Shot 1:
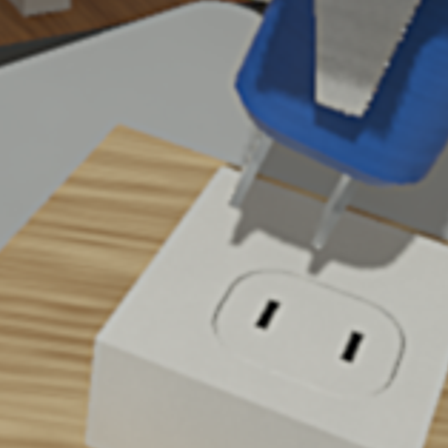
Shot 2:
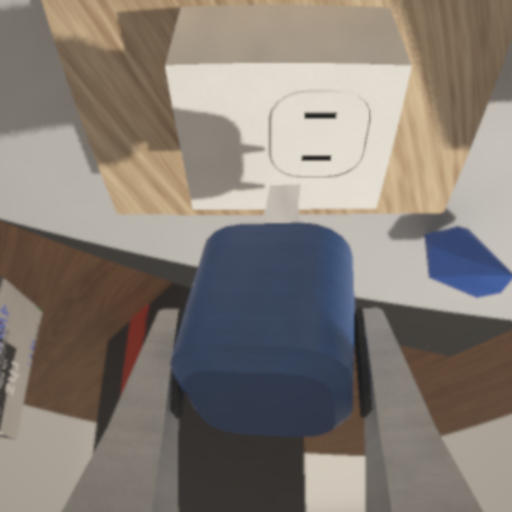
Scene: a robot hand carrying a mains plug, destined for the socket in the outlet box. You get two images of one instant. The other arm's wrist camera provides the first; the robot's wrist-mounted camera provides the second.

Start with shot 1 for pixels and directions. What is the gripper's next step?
Tilt the mains plug's rear end 13° left and 5° toward the camera, pivoting on its tip. Twist it 9° clockwise, as seen from its rear end. Move the mains plug 8.5 mm right and 7.7 mm toward the camera. Then push it straight in.

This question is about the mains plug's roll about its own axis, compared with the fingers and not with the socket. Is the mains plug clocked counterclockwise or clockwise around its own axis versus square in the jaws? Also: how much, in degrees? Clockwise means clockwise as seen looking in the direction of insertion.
8° counterclockwise

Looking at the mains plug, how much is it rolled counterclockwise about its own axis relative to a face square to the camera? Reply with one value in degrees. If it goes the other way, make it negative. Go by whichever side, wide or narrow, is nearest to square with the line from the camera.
6
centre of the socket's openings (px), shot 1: [309, 330]
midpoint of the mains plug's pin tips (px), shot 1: [277, 217]
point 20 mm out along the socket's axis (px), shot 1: [342, 219]
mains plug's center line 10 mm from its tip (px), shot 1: [307, 160]
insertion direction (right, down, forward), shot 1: [-0.14, 0.73, 0.67]
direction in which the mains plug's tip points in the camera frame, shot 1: [-0.37, 0.71, 0.60]
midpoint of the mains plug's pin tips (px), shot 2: [289, 209]
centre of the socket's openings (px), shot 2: [318, 137]
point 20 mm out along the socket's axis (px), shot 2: [325, 213]
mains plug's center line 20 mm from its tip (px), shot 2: [279, 281]
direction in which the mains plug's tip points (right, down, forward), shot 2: [0.11, -0.61, 0.78]
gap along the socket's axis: 12.0 mm
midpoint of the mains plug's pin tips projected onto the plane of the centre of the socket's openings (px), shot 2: [287, 167]
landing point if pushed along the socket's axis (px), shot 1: [261, 280]

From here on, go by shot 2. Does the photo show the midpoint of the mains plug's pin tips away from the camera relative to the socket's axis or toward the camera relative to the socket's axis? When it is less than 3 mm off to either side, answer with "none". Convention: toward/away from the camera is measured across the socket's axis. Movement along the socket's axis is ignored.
away

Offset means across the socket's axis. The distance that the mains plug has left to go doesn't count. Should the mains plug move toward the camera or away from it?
toward
